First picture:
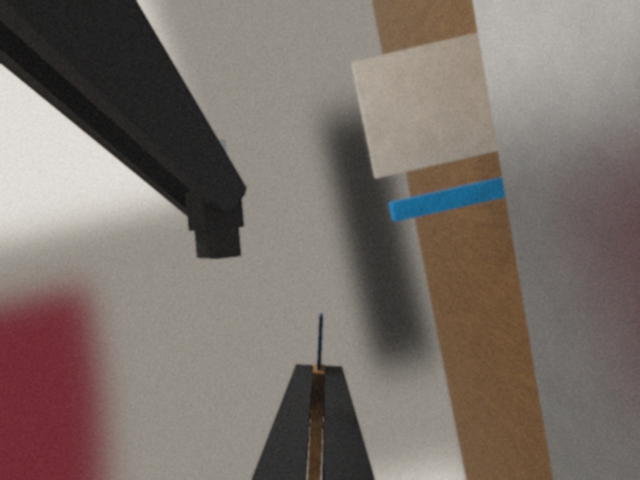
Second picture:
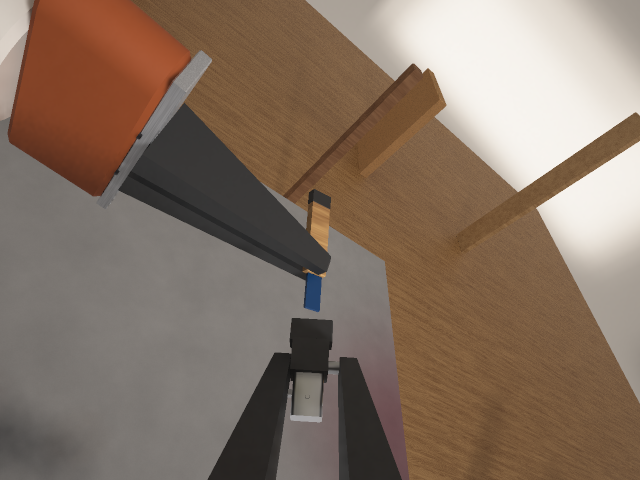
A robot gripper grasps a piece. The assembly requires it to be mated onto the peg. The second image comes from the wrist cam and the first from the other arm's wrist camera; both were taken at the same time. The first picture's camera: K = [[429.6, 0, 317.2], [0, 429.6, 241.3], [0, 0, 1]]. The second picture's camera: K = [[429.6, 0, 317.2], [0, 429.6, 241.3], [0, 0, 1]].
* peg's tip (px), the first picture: [321, 314]
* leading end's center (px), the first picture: [218, 257]
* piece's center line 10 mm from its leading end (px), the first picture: [216, 228]
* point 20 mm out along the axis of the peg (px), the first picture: [323, 264]
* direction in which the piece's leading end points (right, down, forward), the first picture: [0.07, 1.00, 0.04]
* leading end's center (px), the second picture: [312, 323]
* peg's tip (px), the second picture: [311, 310]
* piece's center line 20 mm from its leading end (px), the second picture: [309, 369]
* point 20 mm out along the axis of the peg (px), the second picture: [308, 346]
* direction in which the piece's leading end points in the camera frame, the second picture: [0.05, -0.81, 0.59]
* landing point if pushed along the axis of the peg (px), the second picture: [315, 277]
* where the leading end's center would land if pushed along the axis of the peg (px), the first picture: [215, 319]
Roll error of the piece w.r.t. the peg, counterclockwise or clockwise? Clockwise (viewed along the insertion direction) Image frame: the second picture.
counterclockwise
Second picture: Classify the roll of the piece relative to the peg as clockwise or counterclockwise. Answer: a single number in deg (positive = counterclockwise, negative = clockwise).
37.1
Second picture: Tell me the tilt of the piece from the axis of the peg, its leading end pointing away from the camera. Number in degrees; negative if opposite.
8.0
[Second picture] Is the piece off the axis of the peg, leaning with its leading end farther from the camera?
yes
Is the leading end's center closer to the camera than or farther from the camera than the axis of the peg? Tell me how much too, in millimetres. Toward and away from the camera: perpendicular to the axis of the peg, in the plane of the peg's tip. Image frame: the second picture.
44.0 mm closer
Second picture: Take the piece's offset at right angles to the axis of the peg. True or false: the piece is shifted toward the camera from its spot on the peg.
True
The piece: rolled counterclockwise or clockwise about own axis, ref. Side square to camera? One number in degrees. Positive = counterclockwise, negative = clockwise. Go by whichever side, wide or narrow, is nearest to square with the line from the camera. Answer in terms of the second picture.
0.6
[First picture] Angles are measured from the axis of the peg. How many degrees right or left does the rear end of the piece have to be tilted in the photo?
7.1° right.
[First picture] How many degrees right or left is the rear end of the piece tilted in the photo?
7.1° left.
